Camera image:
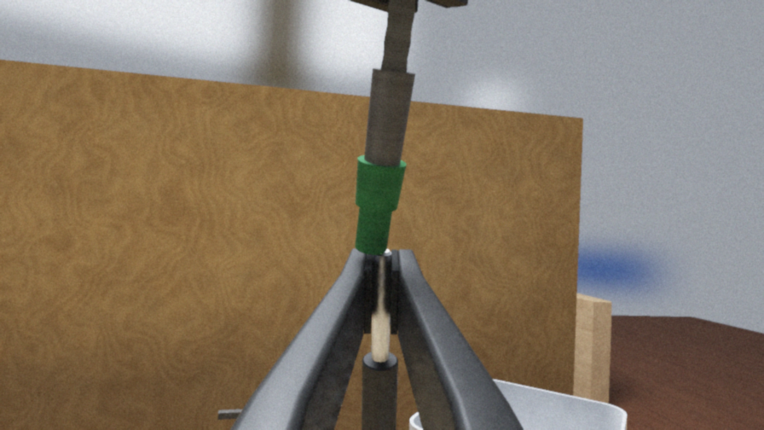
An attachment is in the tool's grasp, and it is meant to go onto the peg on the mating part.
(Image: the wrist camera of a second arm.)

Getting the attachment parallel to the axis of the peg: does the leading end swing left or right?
Right

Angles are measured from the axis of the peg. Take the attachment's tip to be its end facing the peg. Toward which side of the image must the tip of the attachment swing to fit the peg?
Right

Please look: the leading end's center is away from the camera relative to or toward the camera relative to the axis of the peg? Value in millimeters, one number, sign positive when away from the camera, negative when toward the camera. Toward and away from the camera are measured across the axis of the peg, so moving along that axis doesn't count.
-1.9

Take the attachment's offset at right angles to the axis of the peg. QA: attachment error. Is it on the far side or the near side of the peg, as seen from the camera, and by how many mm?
Near side, 1.9 mm

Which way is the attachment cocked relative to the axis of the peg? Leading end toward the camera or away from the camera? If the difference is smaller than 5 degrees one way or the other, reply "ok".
Away

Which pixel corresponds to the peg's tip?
[382, 250]

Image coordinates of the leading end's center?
[370, 248]

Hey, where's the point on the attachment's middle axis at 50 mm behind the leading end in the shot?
[391, 90]

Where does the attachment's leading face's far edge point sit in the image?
[371, 241]

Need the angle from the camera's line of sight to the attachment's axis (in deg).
66 degrees

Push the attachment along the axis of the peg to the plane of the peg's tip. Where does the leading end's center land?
[370, 252]
